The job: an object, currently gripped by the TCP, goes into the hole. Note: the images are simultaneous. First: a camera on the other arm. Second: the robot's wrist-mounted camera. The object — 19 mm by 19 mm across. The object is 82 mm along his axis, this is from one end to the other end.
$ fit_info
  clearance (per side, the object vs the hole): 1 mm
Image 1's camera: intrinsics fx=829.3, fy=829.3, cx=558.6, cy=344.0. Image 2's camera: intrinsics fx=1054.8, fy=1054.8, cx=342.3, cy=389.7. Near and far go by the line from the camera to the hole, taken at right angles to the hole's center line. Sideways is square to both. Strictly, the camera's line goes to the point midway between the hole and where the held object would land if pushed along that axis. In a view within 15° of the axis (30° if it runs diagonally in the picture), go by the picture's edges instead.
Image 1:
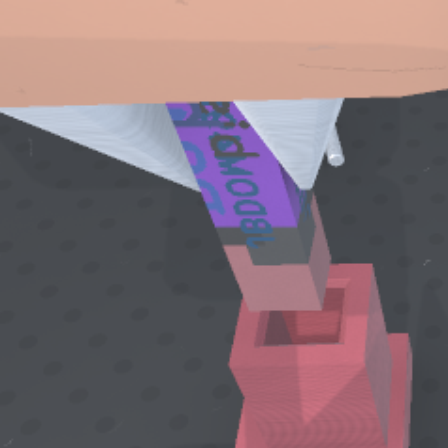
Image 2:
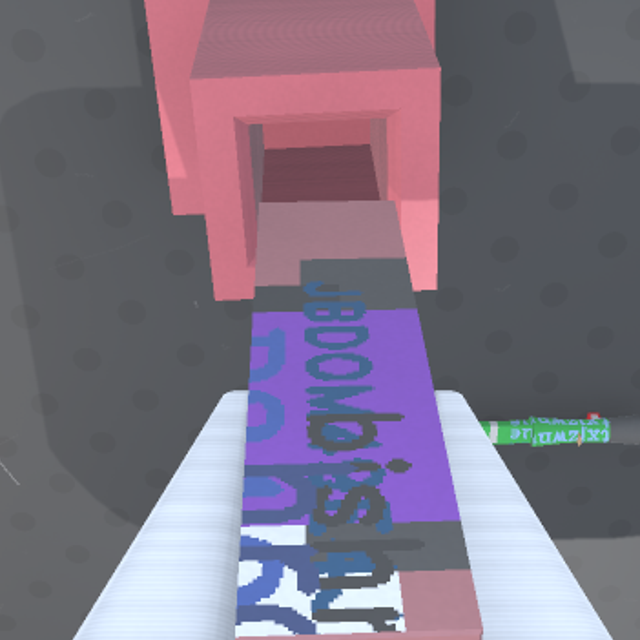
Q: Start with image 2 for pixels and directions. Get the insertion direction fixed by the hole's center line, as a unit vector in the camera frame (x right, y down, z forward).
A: [-0.04, -0.55, 0.83]
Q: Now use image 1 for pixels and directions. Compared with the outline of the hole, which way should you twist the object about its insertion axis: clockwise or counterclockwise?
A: Twist it counterclockwise.
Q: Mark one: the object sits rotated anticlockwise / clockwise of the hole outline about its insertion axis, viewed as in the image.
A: clockwise
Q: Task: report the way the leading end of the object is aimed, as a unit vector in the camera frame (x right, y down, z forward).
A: [-0.04, 0.61, 0.79]
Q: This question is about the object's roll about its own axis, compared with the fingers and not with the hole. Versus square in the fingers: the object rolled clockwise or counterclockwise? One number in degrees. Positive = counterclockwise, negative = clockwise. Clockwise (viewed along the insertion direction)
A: 0.0
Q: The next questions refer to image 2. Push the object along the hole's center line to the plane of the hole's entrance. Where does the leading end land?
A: (324, 215)
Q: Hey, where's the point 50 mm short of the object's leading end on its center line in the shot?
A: (342, 475)
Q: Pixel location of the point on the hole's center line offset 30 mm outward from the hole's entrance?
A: (326, 281)
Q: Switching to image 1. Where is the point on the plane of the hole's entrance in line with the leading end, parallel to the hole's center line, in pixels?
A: (303, 322)
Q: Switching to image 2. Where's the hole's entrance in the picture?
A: (321, 191)
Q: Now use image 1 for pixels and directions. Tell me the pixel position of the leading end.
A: (291, 284)
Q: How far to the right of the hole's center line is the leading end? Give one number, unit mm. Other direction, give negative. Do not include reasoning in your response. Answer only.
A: -1
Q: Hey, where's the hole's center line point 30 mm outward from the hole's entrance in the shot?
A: (280, 238)
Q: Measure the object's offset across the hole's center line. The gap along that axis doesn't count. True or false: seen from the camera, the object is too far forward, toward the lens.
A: True
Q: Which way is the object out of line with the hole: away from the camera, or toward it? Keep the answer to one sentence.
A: It is out of line toward the camera.
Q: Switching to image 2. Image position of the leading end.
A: (327, 261)
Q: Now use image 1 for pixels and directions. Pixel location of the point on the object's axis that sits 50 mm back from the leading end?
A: (242, 136)
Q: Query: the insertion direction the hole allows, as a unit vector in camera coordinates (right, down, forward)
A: [-0.04, 0.61, 0.79]
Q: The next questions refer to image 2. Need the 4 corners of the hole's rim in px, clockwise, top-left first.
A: (247, 129), (387, 122), (389, 248), (258, 255)
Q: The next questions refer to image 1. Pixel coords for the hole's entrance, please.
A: (304, 311)
